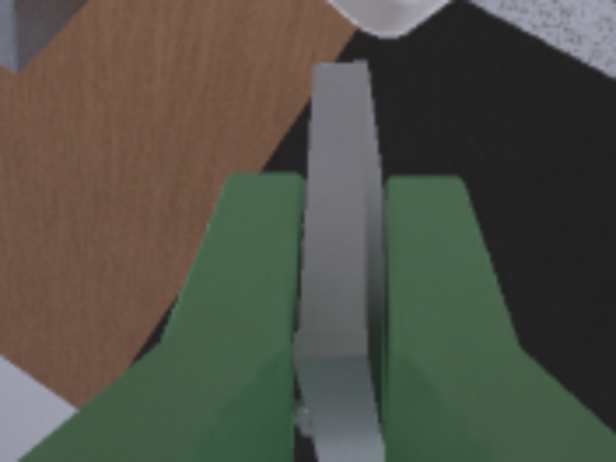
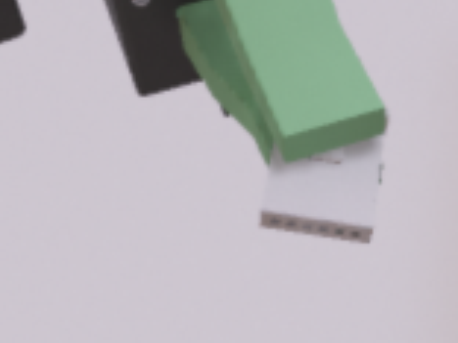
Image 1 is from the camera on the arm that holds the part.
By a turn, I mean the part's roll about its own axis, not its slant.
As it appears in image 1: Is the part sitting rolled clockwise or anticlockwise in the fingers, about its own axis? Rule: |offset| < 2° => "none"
Anticlockwise

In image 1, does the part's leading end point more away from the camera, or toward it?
Away
